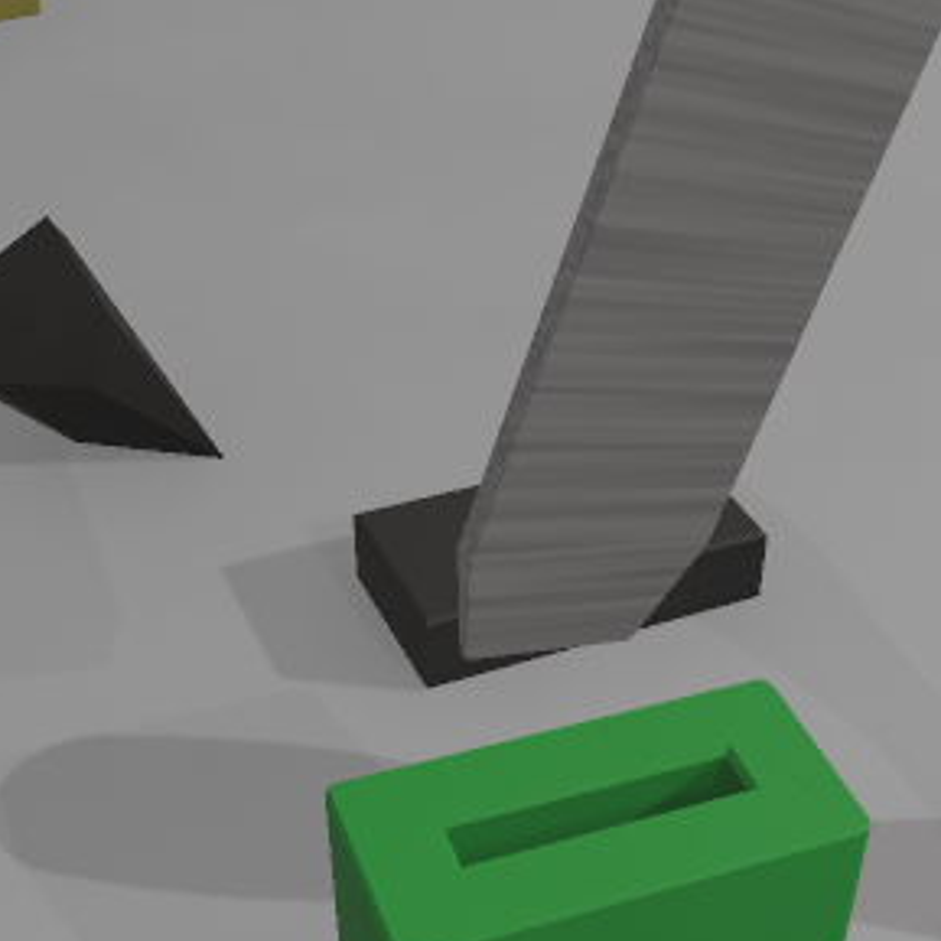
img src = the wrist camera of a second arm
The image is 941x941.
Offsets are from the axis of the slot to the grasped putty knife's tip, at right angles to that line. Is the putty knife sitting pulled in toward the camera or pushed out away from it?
Pulled in toward the camera, 1.8 mm.
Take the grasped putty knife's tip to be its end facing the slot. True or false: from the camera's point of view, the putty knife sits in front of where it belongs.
True
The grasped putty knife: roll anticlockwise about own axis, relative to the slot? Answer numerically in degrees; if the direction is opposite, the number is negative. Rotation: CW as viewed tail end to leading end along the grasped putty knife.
14
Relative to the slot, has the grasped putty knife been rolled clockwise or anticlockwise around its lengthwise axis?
anticlockwise
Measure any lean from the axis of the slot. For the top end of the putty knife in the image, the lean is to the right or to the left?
right
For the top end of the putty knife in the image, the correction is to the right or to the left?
left
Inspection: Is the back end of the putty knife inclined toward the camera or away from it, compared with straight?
The back end is inclined 9° away from the camera.
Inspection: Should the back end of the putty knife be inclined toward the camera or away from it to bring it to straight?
The back end should be inclined 9° toward the camera.
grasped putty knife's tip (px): (548, 646)
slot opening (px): (599, 804)
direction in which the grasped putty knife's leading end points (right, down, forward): [-0.35, 0.77, 0.54]
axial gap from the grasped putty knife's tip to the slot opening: 16.4 mm
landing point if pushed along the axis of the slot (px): (542, 819)
